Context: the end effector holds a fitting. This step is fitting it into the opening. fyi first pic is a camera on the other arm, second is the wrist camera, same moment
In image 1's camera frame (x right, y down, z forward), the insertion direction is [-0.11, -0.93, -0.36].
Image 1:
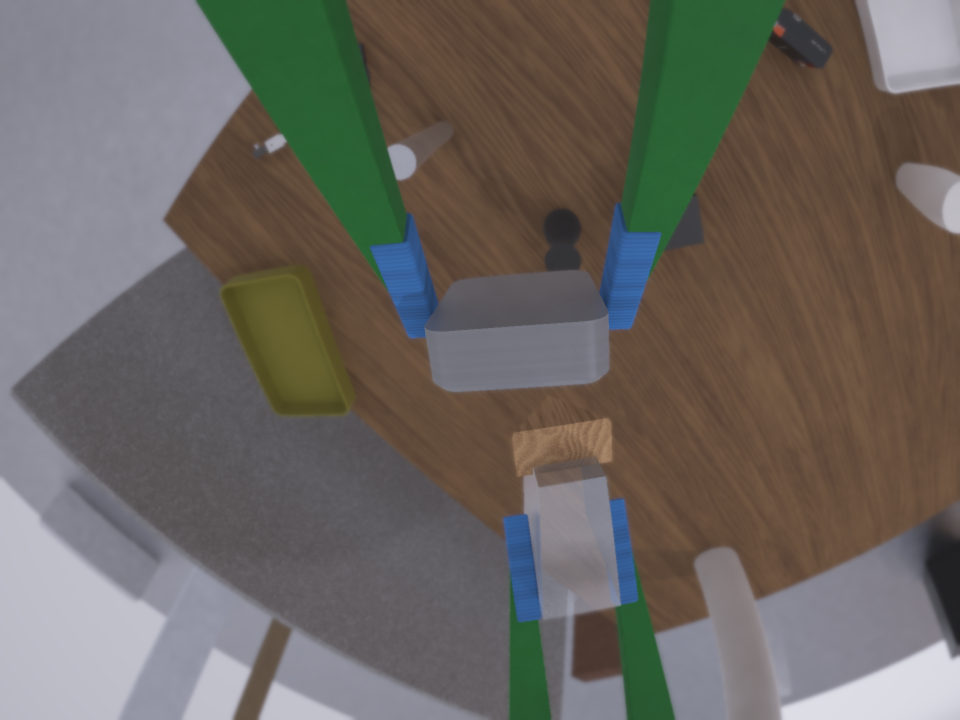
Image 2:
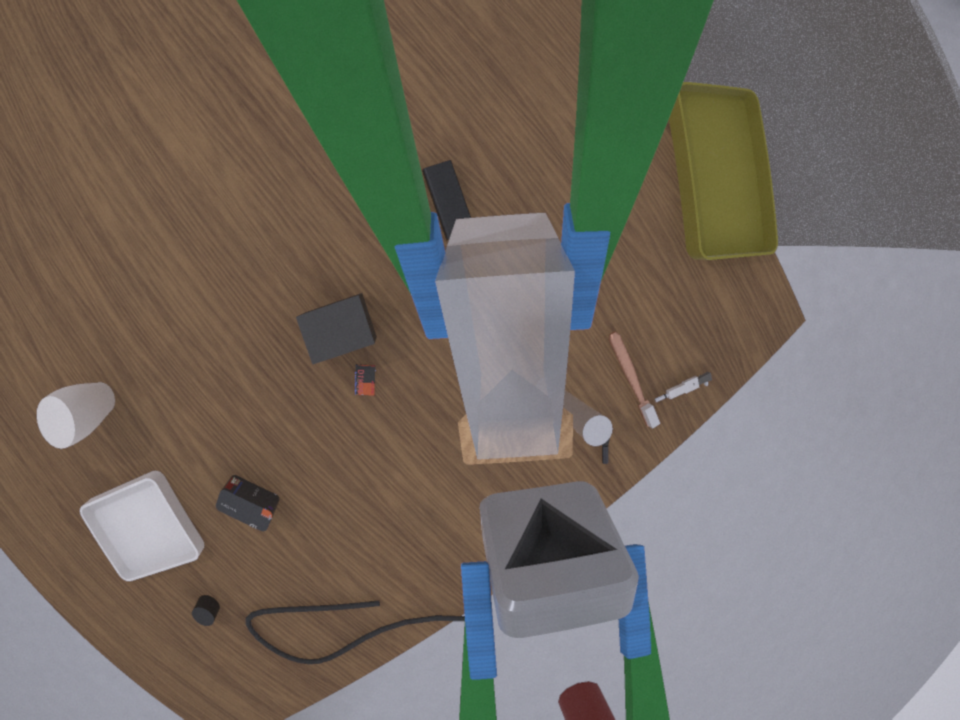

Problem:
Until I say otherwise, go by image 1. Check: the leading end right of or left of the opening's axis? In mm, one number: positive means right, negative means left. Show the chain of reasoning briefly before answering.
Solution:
Leading end at (556, 414), opening at (522, 352)
Gap along the axis ≈ 28.3 mm
Pushed straight in, it lands at (551, 332)
Its miss has a component of 30.7 px right
Scale that way ≈ 3.43 px/mm
Offset = 30.7 / 3.43 = 9.0 mm
So: 9.0

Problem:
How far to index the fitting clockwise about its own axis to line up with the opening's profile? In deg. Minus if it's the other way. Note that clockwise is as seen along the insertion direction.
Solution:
-8

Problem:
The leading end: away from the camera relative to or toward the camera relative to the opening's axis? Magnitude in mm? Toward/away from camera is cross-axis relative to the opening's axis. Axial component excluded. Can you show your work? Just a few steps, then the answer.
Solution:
Image 1: leading end at (556, 414), opening at (522, 352)
Image 2: leading end at (517, 443), opening at (554, 537)
Let g be the gap along the axis, d the offset away from image 1's camera, and s the offset to the right in image 1
s ≈ 9.0 mm
In image 1 it looks 21.3 mm out along the axis: 0.93 g - 0.36 d + 0.01 s = 21.3
In image 2 it looks 28.7 mm out along the axis: 0.71 g + 0.68 d - 0.17 s = 28.7
Solving: g = 28.5 mm, d = 14.7 mm
So: away, 14.7 mm

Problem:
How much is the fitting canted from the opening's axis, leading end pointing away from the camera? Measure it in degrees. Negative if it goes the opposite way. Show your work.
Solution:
Leading end at (556, 414)
50 mm back along its center line: (565, 534)
If it were straight, that would be at (561, 528)
The difference has a component of 6.2 px toward the camera
At about 1.75 px/mm, that's 6.2 / 1.75 = 3.5 mm
Its back end leans asin(3.5 / 50) = 4° that way, so its leading end points away from the camera
So: 4

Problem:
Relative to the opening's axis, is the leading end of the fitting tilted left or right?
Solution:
left

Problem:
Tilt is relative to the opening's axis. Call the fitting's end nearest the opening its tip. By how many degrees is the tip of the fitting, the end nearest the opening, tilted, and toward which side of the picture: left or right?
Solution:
2° to the left
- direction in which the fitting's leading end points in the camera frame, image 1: [-0.13, -0.95, -0.29]
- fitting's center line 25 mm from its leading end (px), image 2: (512, 373)
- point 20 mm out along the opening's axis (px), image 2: (555, 489)
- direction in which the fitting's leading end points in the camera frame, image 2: [0.09, 0.88, 0.46]
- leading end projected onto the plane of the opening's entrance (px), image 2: (519, 512)

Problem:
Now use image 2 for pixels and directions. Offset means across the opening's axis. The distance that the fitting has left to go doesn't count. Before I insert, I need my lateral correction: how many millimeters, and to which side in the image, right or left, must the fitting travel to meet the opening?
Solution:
11.5 mm, right

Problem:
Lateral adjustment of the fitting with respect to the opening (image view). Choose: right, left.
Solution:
Right
